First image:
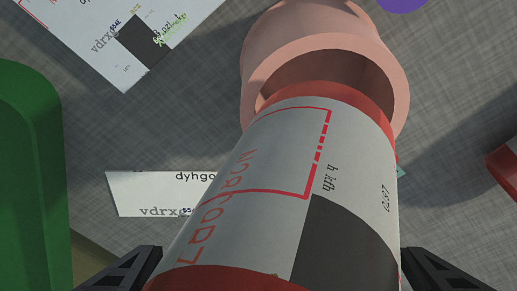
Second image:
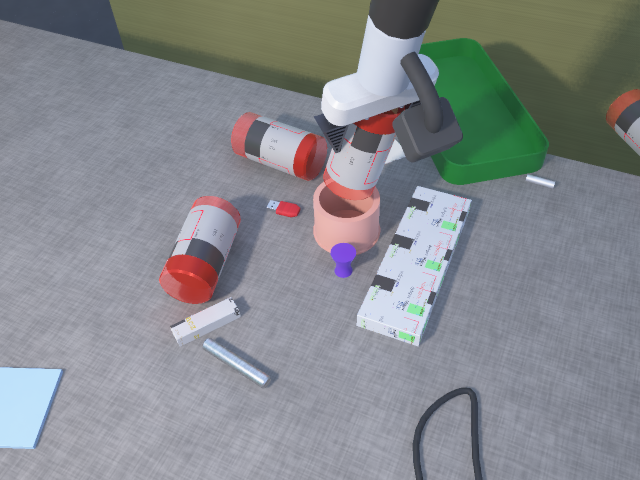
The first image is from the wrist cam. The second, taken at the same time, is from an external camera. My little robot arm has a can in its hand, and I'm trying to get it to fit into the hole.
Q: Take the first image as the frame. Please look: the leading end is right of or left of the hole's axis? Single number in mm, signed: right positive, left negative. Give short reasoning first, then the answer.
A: Leading end at (319, 144), hole at (323, 115)
Gap along the axis ≈ 15.6 mm
Pushed straight in, it lands at (314, 121)
Its miss has a component of 10.3 px left
Scale that way ≈ 2.52 px/mm
Offset = 10.3 / 2.52 = 4.1 mm
=> -4.1
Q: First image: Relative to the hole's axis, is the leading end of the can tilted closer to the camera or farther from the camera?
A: farther
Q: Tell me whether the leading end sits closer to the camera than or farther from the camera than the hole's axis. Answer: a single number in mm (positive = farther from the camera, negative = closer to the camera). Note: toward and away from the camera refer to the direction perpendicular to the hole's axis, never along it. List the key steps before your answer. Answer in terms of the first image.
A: The first image: leading end at (319, 144), hole at (323, 115)
The second image: leading end at (348, 183), hole at (346, 198)
Let g be the gap along the axis, d the offset away from the first image's camera, and s the offset to the right in the first image
s ≈ -4.1 mm
In the first image it looks 10.0 mm out along the axis: 0.54 g + 0.84 d + 0.02 s = 10.0
In the second image it looks 1.5 mm across the axis (right is positive): -0.72 d - 0.7 s = 1.5
Solving: g = 15.7 mm, d = 1.9 mm
=> +1.9
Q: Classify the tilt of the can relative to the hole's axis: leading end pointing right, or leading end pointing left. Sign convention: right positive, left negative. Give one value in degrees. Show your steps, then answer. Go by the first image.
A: Leading end at (319, 144)
50 mm back along its center line: (291, 243)
If it were straight, that would be at (346, 258)
The difference has a component of 48.8 px left
At about 3.88 px/mm, that's 48.8 / 3.88 = 12.6 mm
Its tail end leans asin(12.6 / 50) = 15° that way, so its leading end points right
=> +15
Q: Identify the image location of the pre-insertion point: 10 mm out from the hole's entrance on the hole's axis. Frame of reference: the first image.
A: (327, 129)
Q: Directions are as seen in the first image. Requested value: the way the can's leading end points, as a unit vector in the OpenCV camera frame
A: [0.29, -0.51, 0.81]
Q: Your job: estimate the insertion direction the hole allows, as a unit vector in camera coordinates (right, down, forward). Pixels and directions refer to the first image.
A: [0.00, -0.59, 0.81]
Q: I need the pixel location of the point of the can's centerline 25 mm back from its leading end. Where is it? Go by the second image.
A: (355, 164)
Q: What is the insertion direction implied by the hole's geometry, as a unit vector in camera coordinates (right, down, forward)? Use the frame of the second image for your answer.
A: [0.04, 0.66, 0.75]
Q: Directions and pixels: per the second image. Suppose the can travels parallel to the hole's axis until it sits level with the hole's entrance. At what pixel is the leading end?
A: (348, 195)
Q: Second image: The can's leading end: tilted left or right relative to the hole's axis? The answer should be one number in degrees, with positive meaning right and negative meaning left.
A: -16
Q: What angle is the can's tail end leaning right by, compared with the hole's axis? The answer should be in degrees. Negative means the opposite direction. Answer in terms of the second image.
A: +16
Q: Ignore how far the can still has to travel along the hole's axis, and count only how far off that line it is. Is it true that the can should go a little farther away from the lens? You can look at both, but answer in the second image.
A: No
